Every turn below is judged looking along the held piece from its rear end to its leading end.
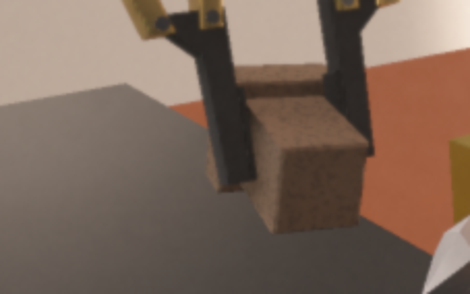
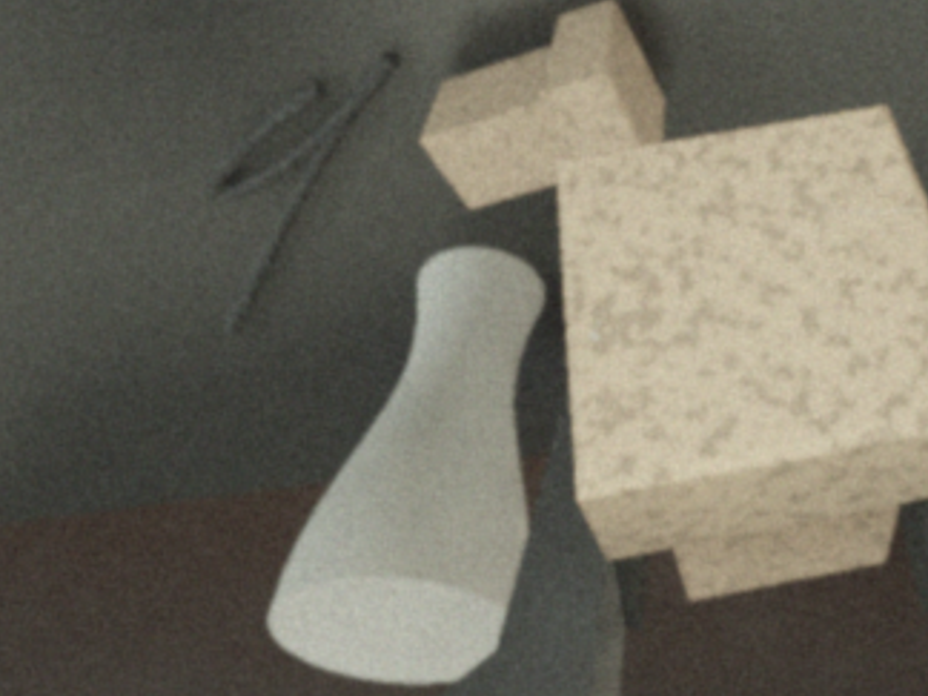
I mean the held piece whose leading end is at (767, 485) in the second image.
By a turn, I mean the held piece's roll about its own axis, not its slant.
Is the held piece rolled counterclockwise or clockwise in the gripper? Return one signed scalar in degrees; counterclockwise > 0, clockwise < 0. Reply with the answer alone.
+8
